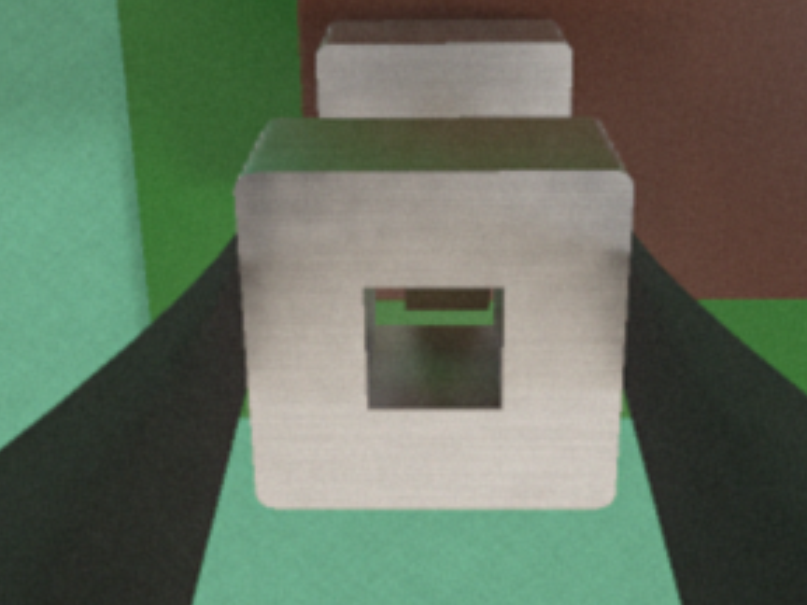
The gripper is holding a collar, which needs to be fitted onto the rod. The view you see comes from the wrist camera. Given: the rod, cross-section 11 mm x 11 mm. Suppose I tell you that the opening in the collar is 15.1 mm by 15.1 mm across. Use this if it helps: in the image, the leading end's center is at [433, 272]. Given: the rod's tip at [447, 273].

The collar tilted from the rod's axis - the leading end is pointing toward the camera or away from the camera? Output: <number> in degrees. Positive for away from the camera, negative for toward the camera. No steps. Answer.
0

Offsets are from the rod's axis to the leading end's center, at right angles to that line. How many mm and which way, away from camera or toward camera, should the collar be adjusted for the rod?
1.1 mm away from the camera.

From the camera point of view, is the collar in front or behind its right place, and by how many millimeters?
In front, 1.1 mm

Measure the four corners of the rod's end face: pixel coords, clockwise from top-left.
[404, 233], [490, 233], [489, 311], [405, 311]

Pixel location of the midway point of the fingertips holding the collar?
[433, 264]

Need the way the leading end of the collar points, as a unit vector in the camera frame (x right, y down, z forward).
[0.02, -0.33, 0.94]

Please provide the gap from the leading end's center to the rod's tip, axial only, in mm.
1.9 mm

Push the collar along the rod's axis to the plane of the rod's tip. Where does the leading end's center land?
[433, 265]

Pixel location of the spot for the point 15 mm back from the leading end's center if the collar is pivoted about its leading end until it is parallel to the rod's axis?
[433, 328]

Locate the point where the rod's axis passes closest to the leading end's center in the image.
[447, 279]
